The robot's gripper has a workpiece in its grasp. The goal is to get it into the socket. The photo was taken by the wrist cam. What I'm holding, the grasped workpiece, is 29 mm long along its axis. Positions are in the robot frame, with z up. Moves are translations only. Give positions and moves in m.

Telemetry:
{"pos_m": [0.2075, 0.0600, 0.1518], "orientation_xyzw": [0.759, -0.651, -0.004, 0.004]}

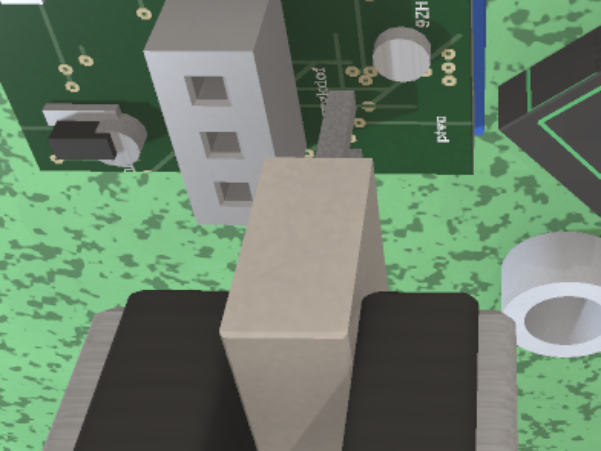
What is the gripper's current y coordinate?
0.0600
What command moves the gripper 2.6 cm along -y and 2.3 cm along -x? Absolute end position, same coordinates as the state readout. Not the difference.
[0.1845, 0.0340, 0.1518]
